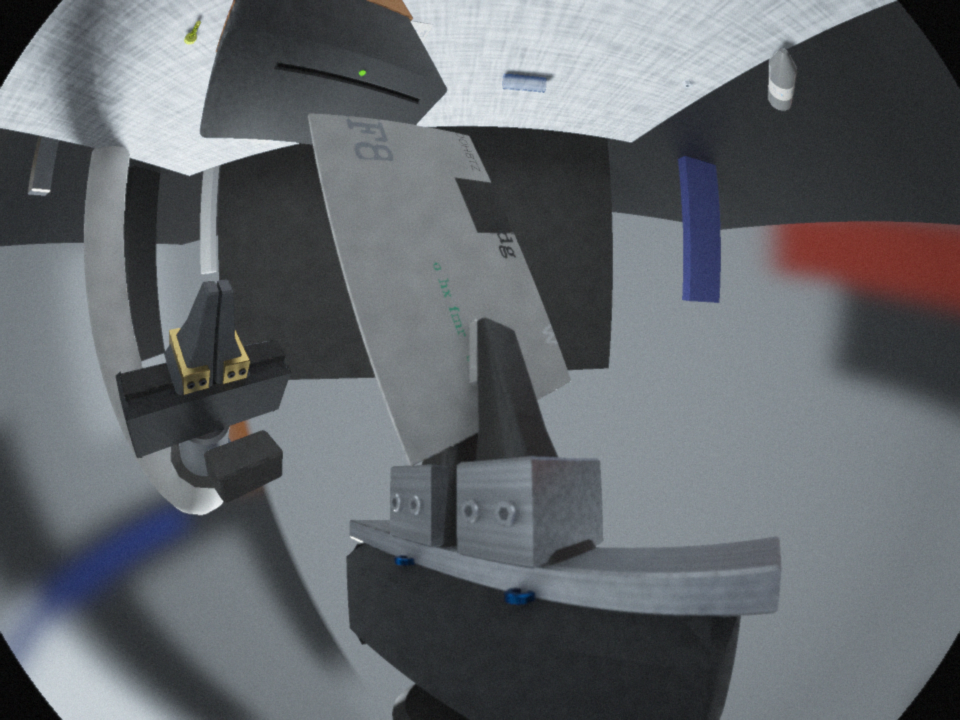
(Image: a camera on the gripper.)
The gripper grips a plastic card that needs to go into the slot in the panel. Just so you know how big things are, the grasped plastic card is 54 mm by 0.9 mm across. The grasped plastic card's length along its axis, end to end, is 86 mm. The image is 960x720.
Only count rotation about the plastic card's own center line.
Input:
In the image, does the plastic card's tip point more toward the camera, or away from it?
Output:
Away
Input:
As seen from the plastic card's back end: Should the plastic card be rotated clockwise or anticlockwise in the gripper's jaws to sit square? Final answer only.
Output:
Clockwise
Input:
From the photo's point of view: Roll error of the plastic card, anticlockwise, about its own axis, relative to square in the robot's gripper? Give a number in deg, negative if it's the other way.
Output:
6
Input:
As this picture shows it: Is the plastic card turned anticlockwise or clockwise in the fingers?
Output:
Anticlockwise
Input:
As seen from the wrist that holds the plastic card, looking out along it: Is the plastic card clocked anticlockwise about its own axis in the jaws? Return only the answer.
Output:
Yes
